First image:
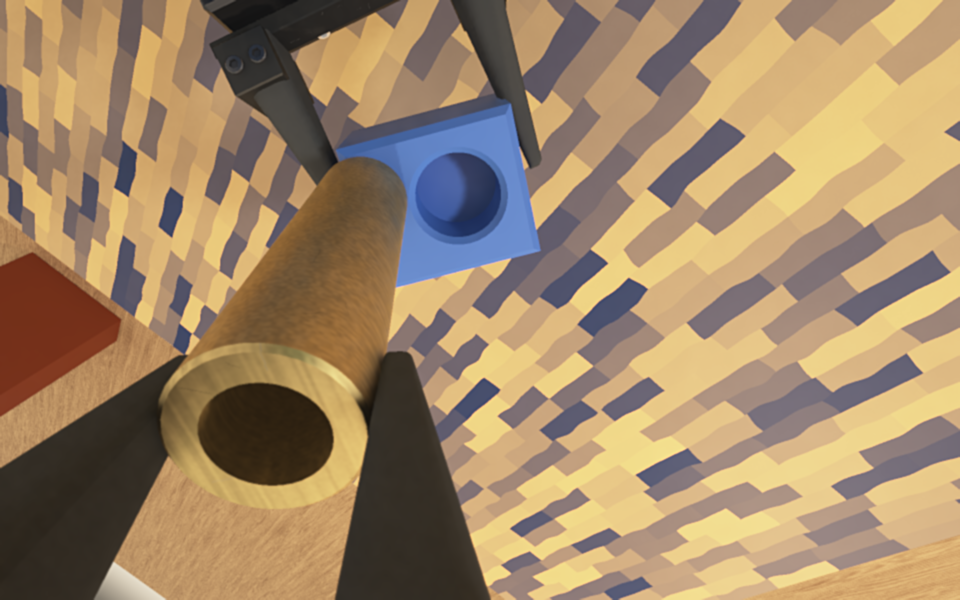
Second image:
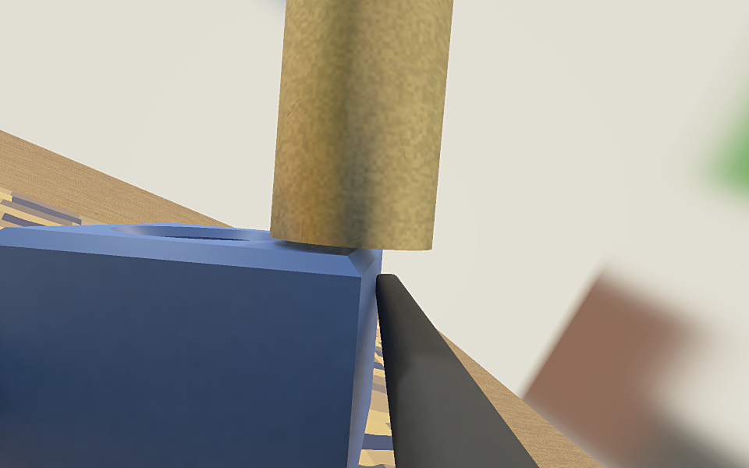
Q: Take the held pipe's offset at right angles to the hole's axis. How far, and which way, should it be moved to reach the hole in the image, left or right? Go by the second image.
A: 26 mm left
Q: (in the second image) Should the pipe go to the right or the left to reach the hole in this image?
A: The left
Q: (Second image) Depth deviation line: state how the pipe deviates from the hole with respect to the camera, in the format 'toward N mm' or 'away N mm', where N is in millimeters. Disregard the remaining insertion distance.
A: toward 16 mm
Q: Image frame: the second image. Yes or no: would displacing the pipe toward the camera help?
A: No
